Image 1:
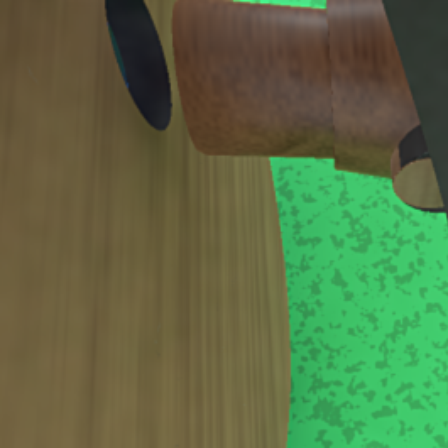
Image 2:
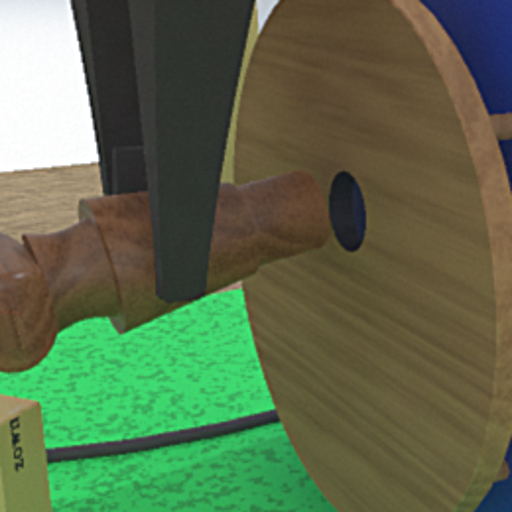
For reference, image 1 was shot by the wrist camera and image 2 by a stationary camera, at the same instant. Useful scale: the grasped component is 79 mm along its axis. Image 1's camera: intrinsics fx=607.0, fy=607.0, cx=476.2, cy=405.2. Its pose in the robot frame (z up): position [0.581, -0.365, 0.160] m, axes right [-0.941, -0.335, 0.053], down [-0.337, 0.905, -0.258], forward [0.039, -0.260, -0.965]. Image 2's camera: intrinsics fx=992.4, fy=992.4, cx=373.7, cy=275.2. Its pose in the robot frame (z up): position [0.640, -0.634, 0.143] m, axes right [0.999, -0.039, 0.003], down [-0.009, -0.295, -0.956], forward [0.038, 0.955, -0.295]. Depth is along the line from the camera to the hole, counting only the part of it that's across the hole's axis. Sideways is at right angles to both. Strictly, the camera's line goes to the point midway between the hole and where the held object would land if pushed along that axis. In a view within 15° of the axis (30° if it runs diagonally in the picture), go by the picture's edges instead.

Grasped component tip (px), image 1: [189, 79]
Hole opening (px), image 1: [142, 54]
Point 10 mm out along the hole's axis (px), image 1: [218, 50]
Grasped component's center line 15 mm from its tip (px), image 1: [306, 86]
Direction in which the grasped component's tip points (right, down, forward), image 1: [-0.97, 0.06, -0.22]
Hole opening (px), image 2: [346, 211]
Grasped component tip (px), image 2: [312, 208]
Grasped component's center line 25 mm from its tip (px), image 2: [209, 237]
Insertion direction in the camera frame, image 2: [0.88, -0.14, 0.46]
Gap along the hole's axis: 6.4 mm
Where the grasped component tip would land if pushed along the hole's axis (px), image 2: [337, 205]
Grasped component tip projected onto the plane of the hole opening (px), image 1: [139, 82]
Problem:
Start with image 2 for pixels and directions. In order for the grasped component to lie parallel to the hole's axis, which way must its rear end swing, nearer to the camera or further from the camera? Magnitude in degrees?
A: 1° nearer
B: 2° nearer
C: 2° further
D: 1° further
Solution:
B
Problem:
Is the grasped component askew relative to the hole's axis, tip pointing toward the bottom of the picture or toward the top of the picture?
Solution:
Up
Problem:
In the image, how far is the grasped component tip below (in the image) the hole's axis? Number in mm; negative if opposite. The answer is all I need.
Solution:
-1.7
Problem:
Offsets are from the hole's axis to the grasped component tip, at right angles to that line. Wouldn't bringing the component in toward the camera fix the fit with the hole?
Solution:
Yes
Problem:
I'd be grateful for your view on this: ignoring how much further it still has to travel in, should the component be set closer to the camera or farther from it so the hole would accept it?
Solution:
closer
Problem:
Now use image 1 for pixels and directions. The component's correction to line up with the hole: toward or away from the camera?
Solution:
Away
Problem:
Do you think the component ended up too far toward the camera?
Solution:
Yes
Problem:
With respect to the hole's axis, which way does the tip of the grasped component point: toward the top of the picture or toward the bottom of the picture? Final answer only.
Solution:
Up
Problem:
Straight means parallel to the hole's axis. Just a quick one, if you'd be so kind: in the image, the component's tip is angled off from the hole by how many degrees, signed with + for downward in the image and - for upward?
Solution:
-6°
